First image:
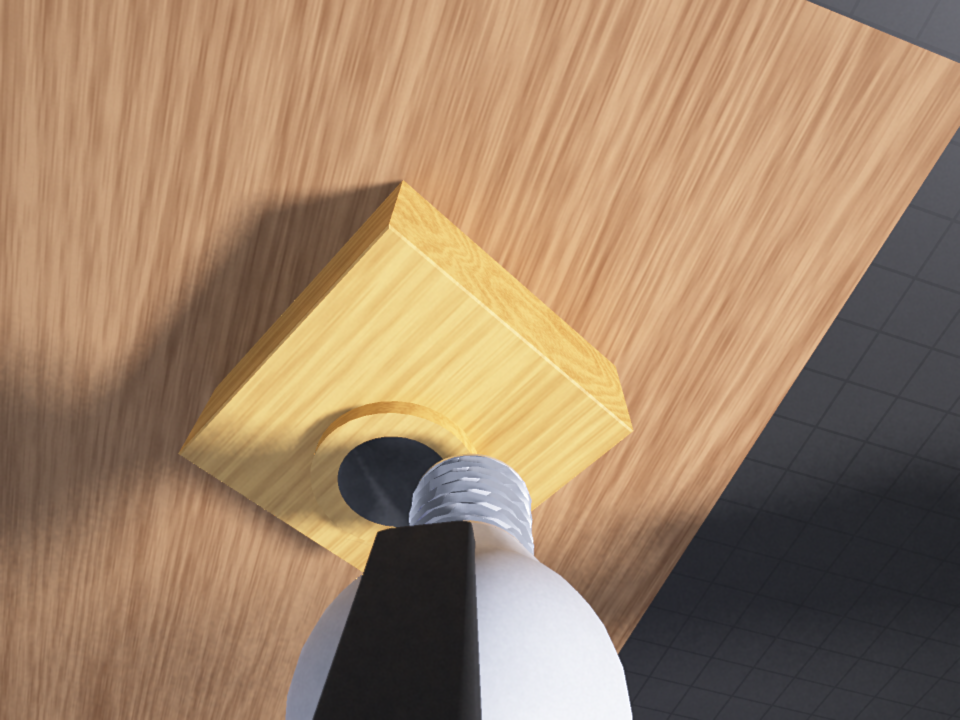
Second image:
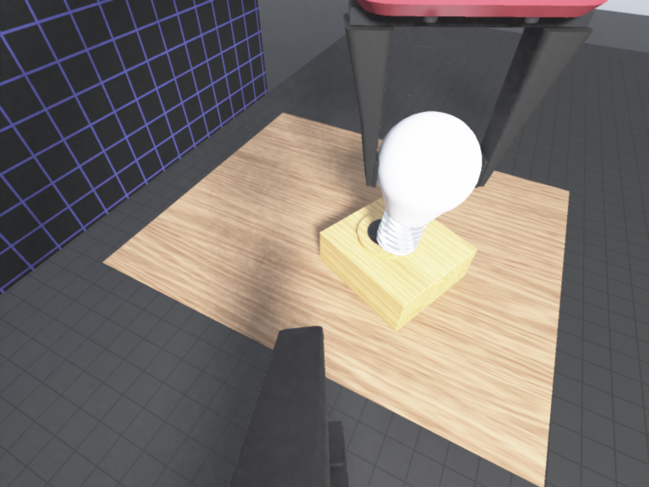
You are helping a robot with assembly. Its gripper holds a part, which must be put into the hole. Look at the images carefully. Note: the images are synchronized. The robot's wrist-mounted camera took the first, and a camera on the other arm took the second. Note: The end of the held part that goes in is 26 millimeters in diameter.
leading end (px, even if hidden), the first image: [472, 501]
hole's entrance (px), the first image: [395, 483]
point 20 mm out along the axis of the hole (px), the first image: [385, 543]
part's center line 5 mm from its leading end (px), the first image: [471, 515]
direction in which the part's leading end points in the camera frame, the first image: [0.03, -0.40, 0.92]
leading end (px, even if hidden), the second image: [396, 240]
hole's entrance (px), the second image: [386, 232]
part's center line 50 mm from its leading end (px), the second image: [422, 176]
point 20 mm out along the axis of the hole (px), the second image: [391, 210]
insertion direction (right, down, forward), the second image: [-0.01, 0.67, 0.74]
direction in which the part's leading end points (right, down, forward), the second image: [-0.13, 0.67, 0.74]
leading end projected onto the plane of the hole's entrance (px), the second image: [393, 253]
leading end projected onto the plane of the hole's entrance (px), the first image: [472, 468]

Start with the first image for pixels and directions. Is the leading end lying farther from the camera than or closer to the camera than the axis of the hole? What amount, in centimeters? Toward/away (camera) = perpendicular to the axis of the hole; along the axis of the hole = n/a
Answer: closer, 0.65 cm

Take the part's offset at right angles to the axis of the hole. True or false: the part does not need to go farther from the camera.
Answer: False

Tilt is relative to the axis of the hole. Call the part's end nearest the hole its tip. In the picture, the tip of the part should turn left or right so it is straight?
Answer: left

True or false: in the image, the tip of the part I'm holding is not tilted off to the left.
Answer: True

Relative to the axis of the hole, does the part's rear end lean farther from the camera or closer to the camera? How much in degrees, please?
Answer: closer, 7°

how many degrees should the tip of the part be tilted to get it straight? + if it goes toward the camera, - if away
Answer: +7°

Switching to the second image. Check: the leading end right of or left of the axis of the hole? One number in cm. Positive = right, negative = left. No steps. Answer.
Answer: 0.69

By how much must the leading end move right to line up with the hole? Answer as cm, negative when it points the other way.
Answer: -0.69
